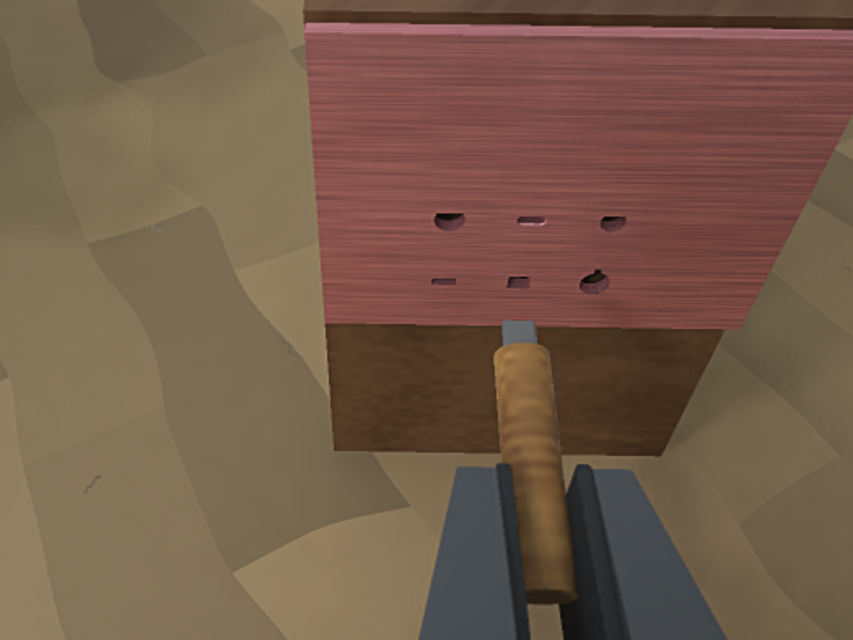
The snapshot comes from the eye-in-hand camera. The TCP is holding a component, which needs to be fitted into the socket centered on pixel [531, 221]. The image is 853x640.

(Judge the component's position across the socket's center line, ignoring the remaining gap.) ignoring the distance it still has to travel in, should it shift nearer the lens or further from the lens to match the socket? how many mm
further from the lens, 9.8 mm

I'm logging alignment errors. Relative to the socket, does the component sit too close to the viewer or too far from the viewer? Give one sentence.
It sits too close to the viewer.

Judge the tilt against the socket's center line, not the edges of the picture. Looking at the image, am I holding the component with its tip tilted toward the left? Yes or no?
No

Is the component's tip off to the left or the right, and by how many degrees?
The right, 2°

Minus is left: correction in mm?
3.7 mm

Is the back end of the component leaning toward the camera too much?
No

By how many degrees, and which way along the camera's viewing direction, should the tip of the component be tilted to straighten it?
7° away from the camera

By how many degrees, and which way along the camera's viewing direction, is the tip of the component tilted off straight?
7° toward the camera
